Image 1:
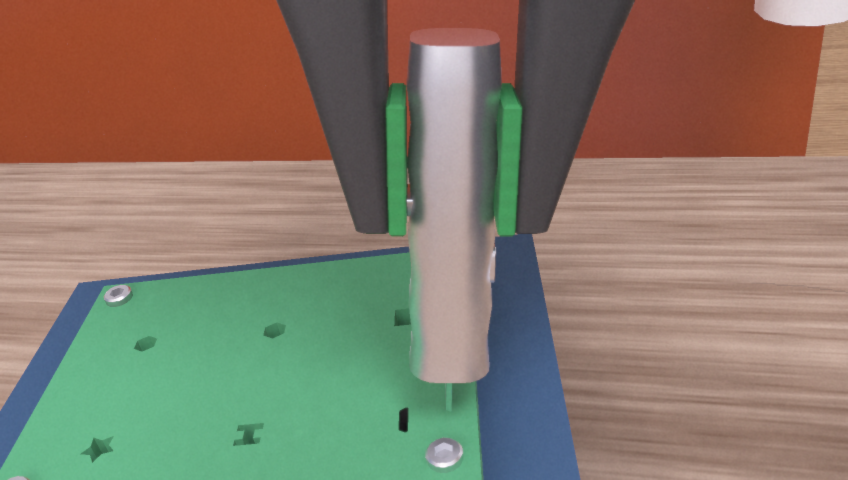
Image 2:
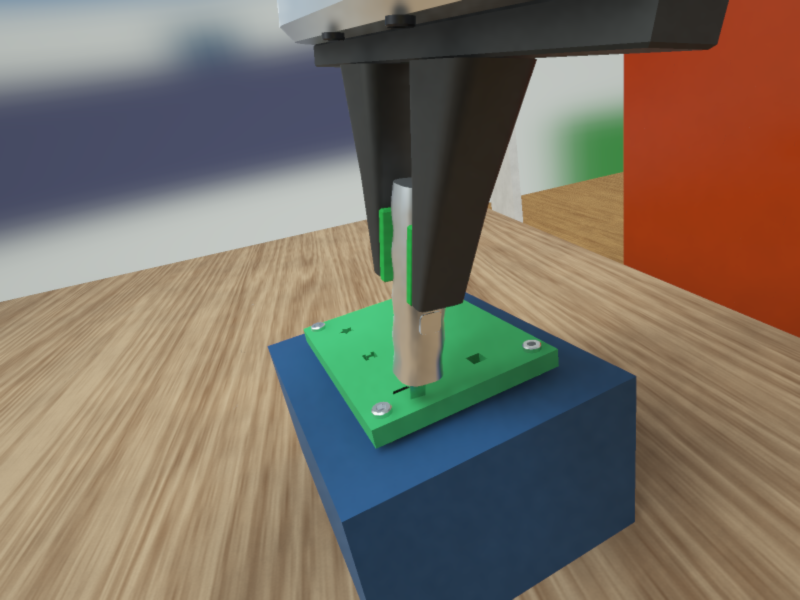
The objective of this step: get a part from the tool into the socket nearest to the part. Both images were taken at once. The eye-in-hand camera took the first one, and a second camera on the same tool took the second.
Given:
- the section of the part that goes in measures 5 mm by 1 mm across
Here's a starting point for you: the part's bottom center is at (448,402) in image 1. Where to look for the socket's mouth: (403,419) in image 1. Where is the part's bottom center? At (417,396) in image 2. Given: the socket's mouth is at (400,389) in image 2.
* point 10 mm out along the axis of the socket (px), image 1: (394,376)
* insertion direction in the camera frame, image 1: [0.14, 0.82, 0.55]
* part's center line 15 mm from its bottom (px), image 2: (418,352)
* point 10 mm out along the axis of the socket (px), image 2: (394,361)
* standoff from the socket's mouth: 1.0 mm
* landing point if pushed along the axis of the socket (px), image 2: (417,399)
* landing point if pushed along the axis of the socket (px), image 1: (448,407)
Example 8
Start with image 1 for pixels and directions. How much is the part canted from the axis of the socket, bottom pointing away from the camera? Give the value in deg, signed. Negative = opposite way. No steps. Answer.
-7
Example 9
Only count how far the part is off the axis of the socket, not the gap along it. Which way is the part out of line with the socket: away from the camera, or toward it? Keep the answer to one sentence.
It is out of line away from the camera.
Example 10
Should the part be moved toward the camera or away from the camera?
toward the camera
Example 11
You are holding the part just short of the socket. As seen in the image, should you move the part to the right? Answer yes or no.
No
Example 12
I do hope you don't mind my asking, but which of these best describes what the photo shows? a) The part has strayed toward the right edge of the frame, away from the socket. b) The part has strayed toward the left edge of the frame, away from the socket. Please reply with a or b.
a
